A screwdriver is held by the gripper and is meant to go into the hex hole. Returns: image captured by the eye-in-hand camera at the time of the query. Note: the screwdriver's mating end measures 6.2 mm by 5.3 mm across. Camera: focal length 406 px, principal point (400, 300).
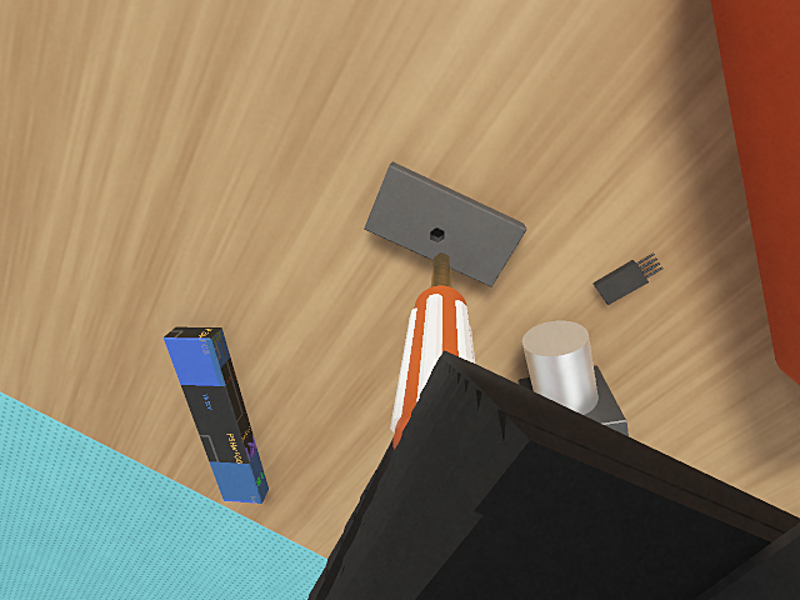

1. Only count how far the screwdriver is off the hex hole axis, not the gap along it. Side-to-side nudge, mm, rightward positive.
-3 mm

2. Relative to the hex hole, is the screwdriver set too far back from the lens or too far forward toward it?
Too far back from the lens, 1 mm.

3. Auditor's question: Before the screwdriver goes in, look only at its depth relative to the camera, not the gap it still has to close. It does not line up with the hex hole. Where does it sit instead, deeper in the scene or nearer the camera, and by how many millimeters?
Deeper in the scene, 1 mm

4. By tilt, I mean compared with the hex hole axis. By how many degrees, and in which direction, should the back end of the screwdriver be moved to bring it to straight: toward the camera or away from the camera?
2°, away from the camera

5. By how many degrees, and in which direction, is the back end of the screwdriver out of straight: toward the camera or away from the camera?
2°, toward the camera
